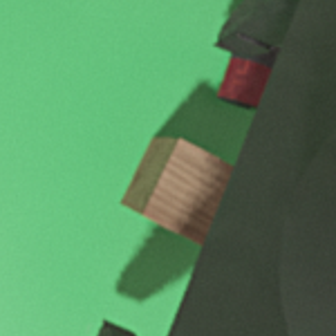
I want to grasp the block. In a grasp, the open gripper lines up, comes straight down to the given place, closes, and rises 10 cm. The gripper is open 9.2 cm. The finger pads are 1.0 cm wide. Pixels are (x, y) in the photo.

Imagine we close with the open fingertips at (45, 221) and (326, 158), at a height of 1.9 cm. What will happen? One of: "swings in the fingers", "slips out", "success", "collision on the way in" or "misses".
success
